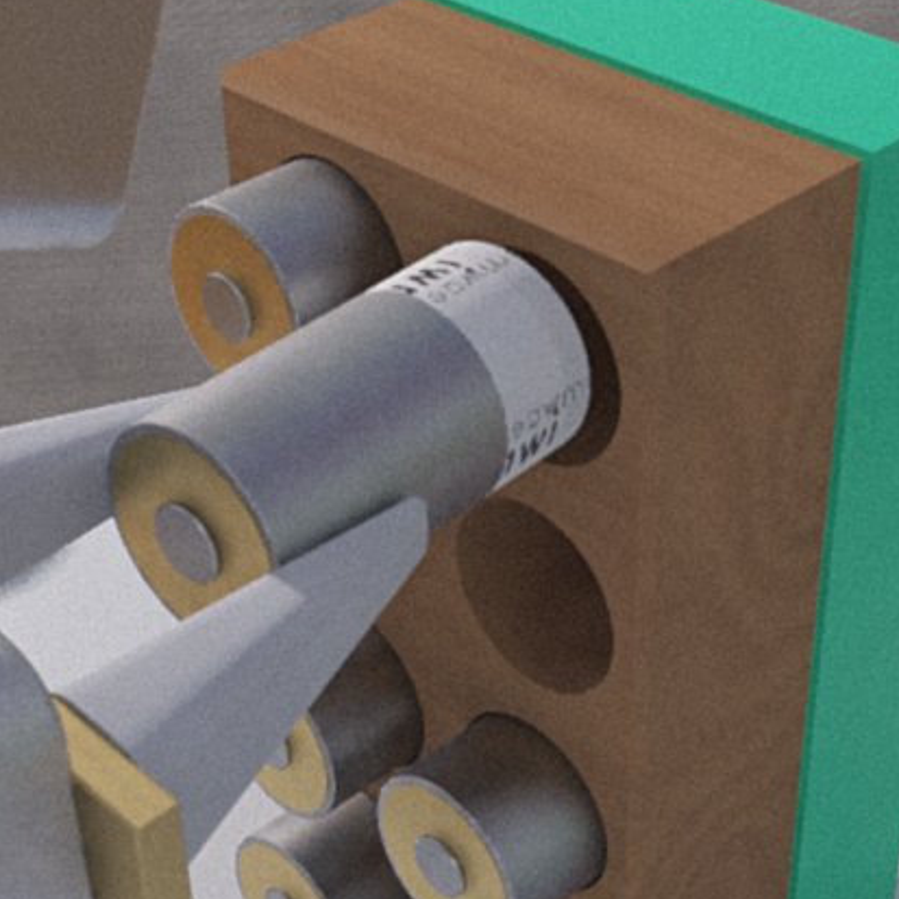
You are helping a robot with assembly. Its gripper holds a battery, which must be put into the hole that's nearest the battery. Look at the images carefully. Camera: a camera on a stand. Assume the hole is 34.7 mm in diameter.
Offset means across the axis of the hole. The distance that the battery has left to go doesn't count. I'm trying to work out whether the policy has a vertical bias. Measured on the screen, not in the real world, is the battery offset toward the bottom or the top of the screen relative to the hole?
Top

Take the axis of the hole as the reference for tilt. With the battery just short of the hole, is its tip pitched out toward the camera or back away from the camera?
Back away from the camera

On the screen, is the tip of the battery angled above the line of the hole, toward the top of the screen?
Yes

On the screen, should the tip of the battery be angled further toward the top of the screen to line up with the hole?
No
